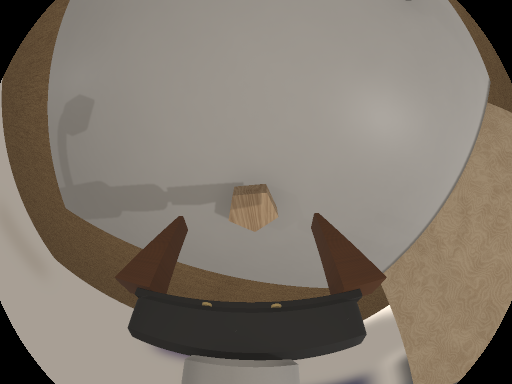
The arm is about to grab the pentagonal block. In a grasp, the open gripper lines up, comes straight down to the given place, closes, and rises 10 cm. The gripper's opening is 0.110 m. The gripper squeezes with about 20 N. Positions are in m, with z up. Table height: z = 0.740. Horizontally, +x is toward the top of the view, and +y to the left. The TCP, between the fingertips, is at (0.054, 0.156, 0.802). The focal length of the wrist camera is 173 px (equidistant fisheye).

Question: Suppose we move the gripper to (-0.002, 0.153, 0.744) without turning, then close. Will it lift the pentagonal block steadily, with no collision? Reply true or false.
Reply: false

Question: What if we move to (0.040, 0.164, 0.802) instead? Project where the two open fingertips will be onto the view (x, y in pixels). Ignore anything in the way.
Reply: (181, 233) and (301, 232)

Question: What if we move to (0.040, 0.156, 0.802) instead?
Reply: (189, 234) and (309, 232)
